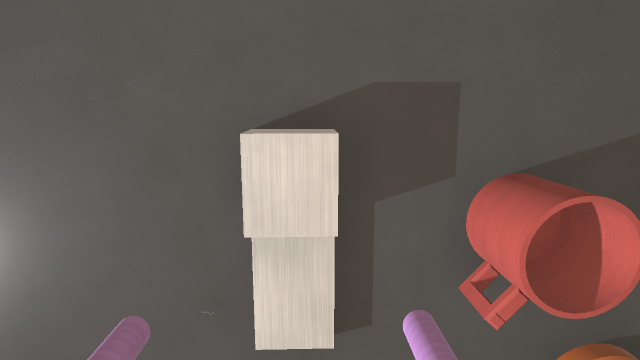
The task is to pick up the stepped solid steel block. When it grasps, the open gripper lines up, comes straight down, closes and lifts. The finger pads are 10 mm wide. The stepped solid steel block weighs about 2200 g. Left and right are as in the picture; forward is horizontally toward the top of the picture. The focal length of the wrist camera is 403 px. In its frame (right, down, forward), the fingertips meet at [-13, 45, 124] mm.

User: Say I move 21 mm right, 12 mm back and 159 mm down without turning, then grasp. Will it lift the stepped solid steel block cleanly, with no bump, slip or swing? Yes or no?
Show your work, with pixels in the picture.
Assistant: Open fingertips: [269, 221] and [378, 219]
Their height above the table: 15 mm
Way in: a finger hits the stepped solid steel block at [257, 231].
Answer: No
